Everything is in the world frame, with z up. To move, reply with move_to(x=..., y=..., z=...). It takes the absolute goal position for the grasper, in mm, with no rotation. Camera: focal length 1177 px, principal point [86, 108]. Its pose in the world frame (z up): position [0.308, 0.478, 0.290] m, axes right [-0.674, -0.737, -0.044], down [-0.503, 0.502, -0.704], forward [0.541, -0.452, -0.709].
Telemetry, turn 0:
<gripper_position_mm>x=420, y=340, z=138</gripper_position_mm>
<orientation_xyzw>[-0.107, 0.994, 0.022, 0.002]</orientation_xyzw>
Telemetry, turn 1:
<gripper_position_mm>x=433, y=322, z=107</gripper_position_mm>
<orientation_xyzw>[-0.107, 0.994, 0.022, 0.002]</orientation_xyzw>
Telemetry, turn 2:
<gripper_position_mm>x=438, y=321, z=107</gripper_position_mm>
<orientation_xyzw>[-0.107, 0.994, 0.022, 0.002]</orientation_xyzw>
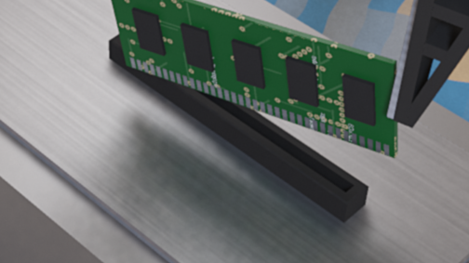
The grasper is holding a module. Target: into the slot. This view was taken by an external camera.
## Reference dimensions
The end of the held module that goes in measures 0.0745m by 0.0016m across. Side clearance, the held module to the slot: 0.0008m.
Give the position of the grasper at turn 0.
x=420, y=340, z=138

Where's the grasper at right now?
x=438, y=321, z=107
